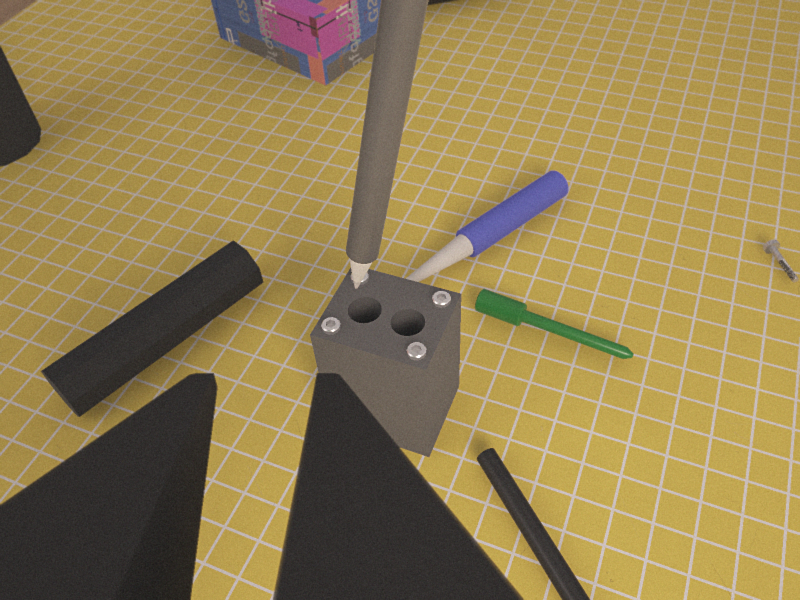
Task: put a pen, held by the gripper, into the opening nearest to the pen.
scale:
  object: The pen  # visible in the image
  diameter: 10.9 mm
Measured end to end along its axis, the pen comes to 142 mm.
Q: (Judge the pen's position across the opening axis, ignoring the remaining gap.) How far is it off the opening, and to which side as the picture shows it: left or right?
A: 1.9 mm to the left
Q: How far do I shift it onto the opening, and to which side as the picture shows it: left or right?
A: 1.9 mm to the right
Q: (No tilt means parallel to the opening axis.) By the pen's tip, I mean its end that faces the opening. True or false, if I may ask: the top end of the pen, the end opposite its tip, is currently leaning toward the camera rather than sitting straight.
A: True
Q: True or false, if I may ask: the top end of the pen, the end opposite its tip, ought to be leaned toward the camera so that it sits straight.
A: False
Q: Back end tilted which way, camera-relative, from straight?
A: Toward the camera.
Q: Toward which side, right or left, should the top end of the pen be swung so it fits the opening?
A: left
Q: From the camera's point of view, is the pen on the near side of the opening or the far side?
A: The far side.
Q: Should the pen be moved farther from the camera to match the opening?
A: No
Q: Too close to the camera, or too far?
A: Too far.
